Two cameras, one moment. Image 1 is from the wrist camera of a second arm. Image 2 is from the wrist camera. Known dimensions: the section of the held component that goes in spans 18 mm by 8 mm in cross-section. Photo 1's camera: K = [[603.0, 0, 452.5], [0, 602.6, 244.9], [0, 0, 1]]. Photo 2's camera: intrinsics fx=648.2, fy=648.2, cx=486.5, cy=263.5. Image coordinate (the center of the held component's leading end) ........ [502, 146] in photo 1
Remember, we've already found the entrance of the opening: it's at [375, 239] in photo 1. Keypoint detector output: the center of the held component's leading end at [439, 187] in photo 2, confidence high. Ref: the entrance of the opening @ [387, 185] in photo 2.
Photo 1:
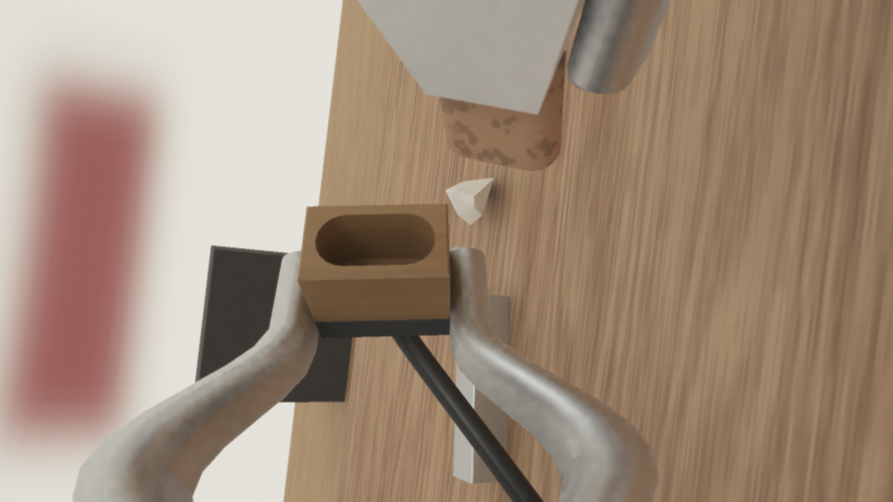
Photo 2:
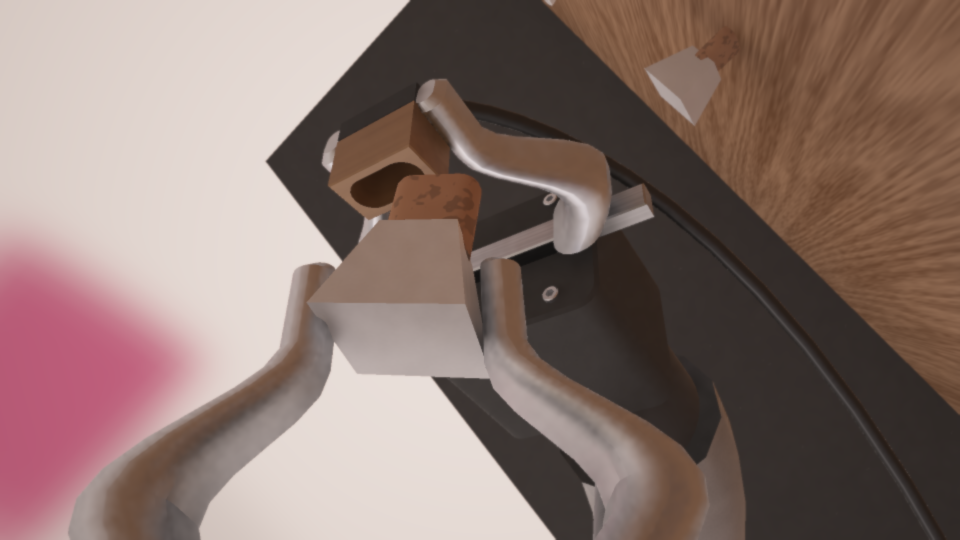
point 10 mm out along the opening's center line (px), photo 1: [369, 204]
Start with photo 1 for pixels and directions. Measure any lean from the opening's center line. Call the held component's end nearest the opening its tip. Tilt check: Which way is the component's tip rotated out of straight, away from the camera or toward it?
The tip is rotated 2° toward the camera.
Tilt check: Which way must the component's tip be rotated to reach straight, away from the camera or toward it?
The tip must be rotated 2° away from the camera.
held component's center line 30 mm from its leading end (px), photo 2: [412, 308]
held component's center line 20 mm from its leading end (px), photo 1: [496, 35]
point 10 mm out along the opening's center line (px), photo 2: [383, 216]
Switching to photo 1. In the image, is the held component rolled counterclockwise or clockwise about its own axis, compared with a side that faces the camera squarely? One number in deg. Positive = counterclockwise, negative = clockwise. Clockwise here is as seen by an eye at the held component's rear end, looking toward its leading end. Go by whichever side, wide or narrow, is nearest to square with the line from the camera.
-21
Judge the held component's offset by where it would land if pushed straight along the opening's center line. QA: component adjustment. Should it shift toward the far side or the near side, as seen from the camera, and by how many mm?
Near side, 5.8 mm
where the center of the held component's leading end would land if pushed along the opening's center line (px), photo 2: [443, 134]
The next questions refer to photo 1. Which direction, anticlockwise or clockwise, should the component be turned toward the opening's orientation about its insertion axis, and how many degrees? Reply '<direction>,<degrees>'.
anticlockwise,23
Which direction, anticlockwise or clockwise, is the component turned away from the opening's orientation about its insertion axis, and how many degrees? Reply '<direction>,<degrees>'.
clockwise,23
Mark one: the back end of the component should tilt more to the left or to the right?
right
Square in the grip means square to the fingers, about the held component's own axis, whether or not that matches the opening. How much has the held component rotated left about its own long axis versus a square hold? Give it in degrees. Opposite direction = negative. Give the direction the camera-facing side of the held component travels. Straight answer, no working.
-10
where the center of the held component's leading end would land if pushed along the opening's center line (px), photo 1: [495, 208]
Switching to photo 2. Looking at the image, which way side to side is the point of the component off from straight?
Right
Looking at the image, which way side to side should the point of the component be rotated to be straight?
Left
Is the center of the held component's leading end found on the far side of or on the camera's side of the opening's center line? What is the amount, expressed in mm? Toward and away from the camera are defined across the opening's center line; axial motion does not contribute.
camera's side, 18.4 mm
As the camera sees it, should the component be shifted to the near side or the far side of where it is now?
the far side
